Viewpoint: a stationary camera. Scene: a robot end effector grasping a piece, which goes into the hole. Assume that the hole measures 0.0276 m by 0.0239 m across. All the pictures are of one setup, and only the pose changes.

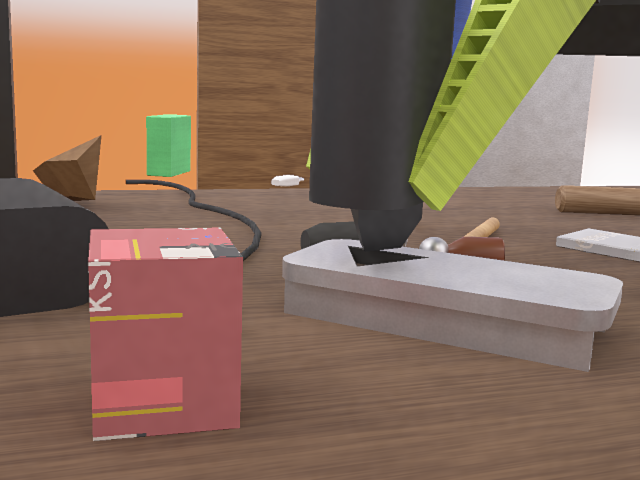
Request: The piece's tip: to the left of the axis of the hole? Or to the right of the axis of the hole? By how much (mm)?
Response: 1.1 mm left
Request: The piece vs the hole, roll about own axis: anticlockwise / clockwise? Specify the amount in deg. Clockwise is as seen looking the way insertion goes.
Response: 1° clockwise
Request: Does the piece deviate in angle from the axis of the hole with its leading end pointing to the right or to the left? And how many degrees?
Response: 0°
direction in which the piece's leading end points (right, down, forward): [-0.04, 0.98, 0.21]
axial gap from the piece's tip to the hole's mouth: 2.3 mm

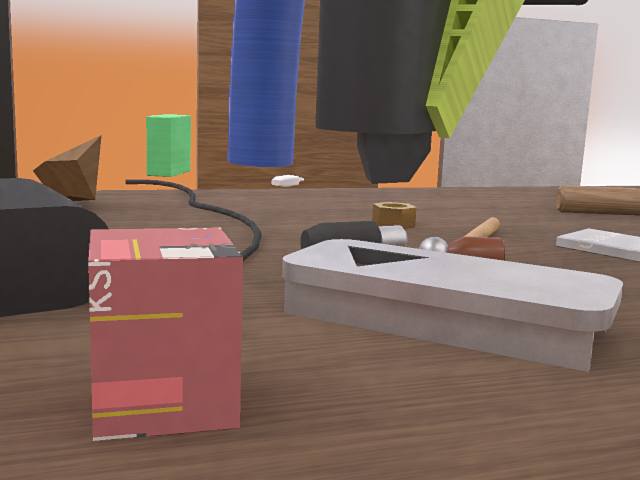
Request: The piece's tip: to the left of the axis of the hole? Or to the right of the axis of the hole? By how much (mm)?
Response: 0.0 mm
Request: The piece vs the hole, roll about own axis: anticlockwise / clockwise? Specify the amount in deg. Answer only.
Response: 0°
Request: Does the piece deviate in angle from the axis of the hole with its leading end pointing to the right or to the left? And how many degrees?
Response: 0°
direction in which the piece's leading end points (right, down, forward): [-0.04, 0.98, 0.21]
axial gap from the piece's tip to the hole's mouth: 23.7 mm

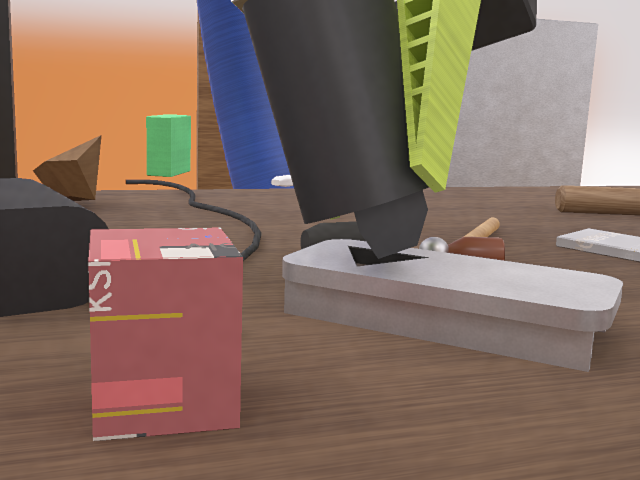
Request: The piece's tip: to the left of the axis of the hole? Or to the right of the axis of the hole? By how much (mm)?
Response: 4.0 mm right
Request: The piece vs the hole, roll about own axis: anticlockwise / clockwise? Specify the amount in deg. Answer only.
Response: 7° clockwise
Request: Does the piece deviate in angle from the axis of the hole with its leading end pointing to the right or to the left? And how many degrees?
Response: 19° right
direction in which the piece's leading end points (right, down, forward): [0.27, 0.96, 0.06]
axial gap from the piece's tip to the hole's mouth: 2.3 mm

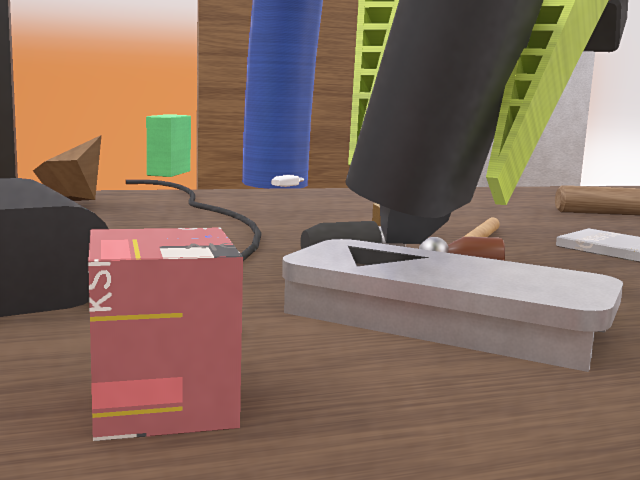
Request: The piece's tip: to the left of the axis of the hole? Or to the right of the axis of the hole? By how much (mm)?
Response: 5.2 mm right
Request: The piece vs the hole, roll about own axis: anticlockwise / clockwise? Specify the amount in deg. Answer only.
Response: 0°
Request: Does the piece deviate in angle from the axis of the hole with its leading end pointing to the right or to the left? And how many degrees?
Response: 14° left
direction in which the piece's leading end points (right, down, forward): [-0.26, 0.90, 0.33]
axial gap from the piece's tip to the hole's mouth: 5.5 mm

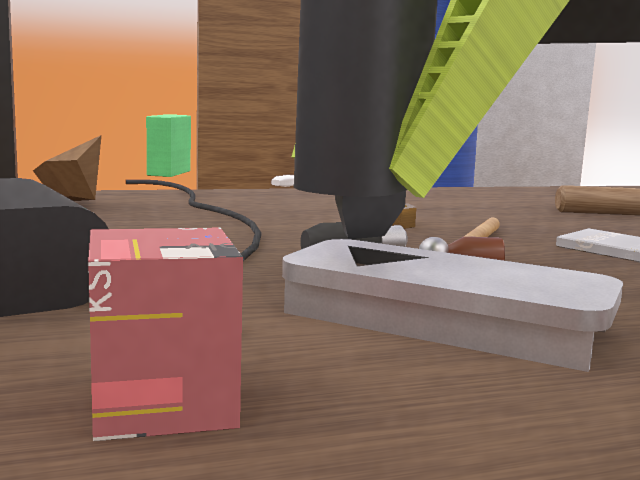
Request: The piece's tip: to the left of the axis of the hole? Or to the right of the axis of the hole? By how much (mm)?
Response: 6.5 mm left
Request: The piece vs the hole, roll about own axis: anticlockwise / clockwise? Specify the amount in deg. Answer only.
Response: 1° anticlockwise
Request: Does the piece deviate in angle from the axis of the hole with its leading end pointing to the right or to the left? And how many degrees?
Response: 0°
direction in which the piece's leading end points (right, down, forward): [-0.04, 0.98, 0.20]
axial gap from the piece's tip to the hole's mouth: 5.2 mm

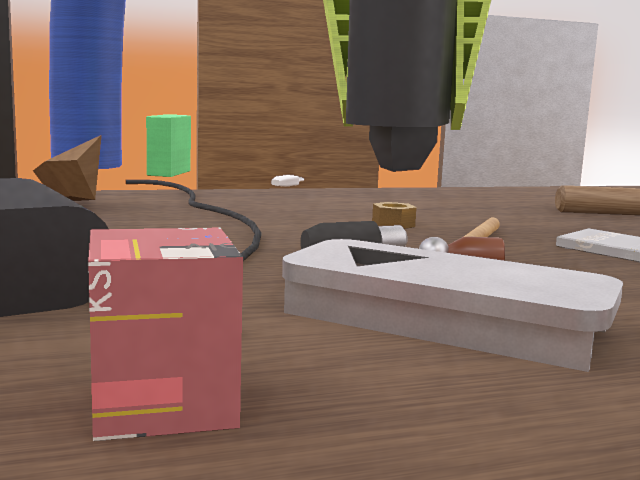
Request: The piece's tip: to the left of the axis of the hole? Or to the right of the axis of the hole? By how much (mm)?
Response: 4.8 mm right
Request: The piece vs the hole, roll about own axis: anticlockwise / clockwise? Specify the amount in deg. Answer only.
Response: 10° anticlockwise
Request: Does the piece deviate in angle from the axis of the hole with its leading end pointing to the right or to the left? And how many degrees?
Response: 1° right
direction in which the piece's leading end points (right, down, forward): [-0.03, 0.98, 0.20]
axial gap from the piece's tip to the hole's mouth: 23.8 mm

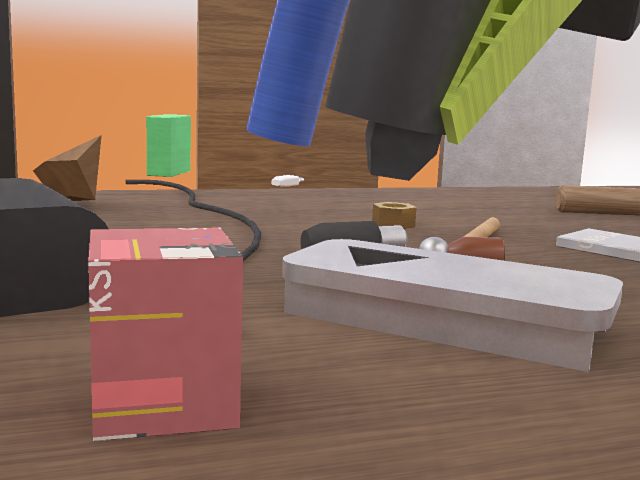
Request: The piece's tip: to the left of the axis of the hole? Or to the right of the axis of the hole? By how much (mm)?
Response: 0.1 mm left
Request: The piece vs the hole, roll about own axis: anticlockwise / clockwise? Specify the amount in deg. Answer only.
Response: 3° clockwise
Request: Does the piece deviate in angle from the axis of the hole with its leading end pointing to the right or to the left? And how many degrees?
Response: 11° left
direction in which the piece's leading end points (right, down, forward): [-0.23, 0.95, 0.22]
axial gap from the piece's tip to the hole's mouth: 26.2 mm

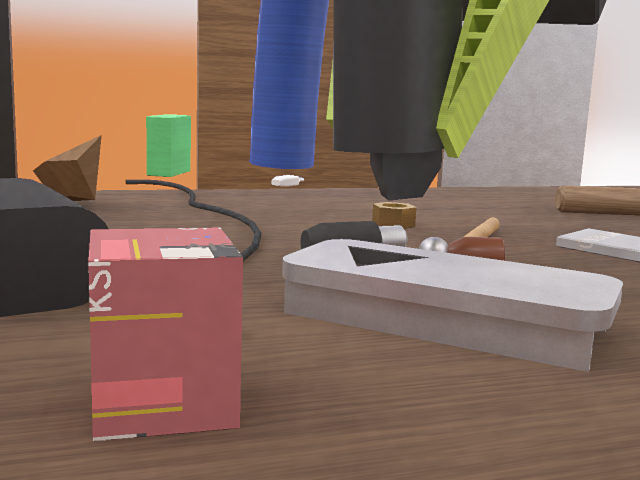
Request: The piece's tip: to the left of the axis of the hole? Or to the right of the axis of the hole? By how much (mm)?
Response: 5.0 mm right
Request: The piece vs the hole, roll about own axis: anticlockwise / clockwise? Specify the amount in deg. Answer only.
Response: 1° anticlockwise
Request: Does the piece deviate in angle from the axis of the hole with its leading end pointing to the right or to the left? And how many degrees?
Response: 2° right
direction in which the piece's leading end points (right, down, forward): [0.00, 0.98, 0.19]
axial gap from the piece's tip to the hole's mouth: 17.2 mm
